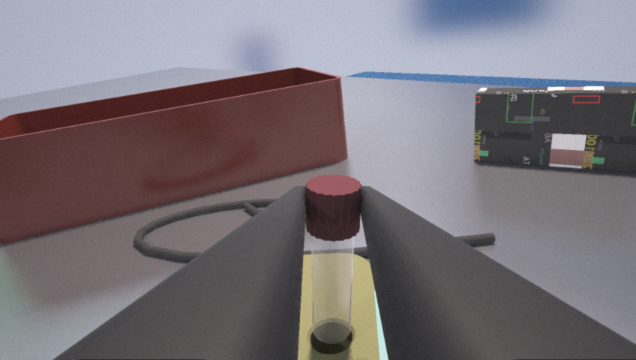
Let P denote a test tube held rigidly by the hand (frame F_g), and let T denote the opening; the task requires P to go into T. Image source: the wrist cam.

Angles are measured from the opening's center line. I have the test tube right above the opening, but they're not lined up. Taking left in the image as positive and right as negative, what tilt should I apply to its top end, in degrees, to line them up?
6.7°
